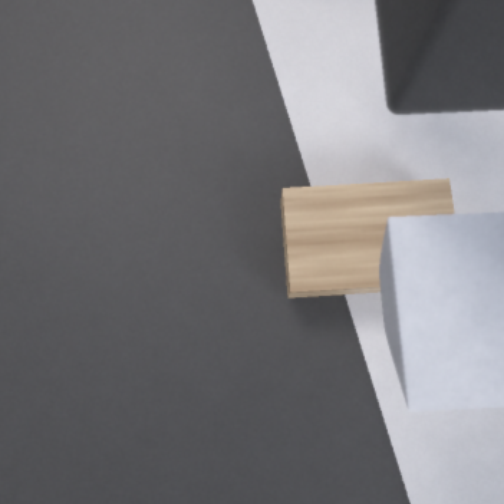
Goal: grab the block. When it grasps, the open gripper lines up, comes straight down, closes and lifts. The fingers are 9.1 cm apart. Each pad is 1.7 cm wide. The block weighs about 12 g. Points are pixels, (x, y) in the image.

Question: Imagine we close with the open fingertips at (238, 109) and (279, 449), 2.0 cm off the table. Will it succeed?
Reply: No.
